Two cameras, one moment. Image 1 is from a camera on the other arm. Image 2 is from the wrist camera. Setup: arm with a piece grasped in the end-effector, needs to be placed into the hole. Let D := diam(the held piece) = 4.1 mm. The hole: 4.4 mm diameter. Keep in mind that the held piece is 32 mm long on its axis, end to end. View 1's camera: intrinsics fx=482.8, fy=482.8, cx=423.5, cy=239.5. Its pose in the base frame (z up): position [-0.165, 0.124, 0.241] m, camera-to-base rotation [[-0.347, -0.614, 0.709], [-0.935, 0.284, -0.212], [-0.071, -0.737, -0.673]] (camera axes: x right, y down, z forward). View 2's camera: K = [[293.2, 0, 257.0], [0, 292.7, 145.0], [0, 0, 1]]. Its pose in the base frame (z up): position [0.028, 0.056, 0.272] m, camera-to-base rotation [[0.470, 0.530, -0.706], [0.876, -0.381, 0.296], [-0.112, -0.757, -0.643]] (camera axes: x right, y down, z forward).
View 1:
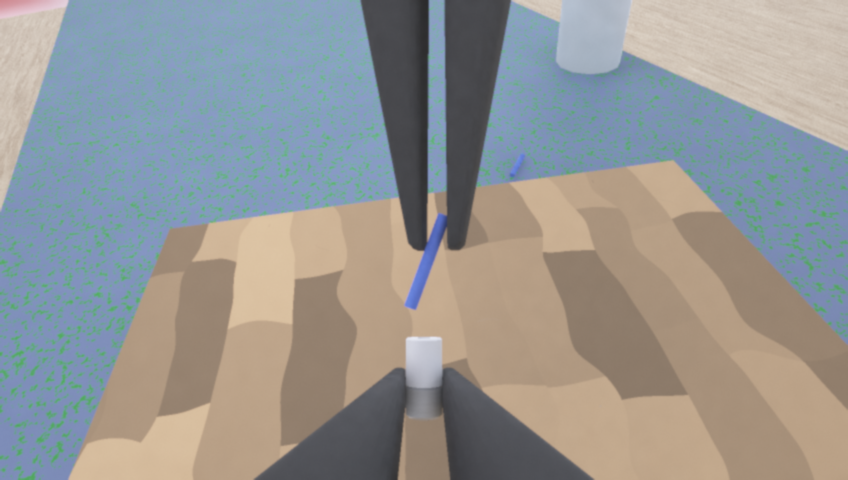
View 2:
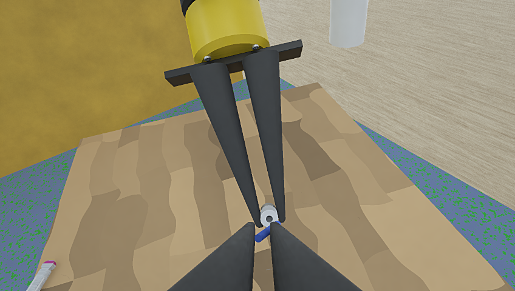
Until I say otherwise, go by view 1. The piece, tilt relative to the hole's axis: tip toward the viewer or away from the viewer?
away
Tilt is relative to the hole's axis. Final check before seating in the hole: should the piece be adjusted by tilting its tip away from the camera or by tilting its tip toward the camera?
It should be adjusted by tilting its tip 7° toward the camera.
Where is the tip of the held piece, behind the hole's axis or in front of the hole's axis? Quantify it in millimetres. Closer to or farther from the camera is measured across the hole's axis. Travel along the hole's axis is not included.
behind, 2 mm
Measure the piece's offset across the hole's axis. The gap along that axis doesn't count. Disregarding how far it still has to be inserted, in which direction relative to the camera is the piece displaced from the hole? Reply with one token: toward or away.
away
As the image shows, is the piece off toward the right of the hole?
No
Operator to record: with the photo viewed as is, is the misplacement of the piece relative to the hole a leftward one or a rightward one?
Leftward
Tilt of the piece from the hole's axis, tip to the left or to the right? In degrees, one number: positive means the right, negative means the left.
-20
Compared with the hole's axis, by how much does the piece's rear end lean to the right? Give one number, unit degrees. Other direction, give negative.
+20
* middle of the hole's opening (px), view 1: (424, 337)
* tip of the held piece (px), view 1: (410, 307)
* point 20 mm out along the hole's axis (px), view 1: (424, 274)
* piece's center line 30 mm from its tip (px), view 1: (442, 220)
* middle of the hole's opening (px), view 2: (269, 218)
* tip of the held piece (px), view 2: (277, 224)
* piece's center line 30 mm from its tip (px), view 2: (259, 237)
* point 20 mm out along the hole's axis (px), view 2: (270, 227)
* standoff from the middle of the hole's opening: 10 mm
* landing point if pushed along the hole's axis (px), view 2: (276, 219)
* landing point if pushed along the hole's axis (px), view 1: (410, 337)
